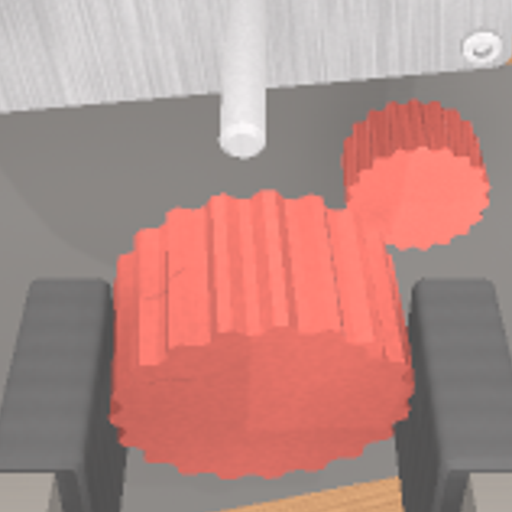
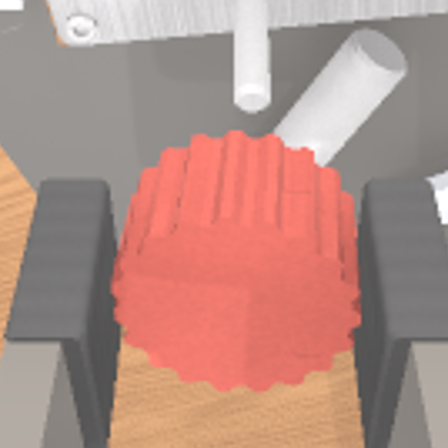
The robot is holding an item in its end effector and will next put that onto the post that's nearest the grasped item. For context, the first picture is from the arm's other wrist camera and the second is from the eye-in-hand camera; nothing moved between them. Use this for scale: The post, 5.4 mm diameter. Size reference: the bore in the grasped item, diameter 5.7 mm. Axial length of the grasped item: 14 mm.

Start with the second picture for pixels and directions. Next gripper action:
Swing the item's tail end 4° to the right and 7° away from the viewer, pivoting on its leading end. Shift the item 1.5 mm to the right. Then guide it straight on.
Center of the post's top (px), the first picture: x=242, y=145
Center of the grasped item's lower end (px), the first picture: x=253, y=279
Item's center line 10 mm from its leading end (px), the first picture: x=261, y=371
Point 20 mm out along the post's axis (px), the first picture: x=239, y=279
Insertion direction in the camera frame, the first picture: [0.00, -0.59, 0.81]
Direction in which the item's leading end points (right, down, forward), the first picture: [-0.07, -0.68, 0.73]
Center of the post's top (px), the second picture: x=252, y=102
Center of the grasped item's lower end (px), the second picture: x=242, y=218
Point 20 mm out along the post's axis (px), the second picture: x=254, y=215
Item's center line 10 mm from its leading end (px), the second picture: x=236, y=282
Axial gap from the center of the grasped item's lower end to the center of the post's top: 20.2 mm
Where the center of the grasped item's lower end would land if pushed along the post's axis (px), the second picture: x=242, y=103
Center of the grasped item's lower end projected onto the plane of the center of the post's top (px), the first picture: x=255, y=143
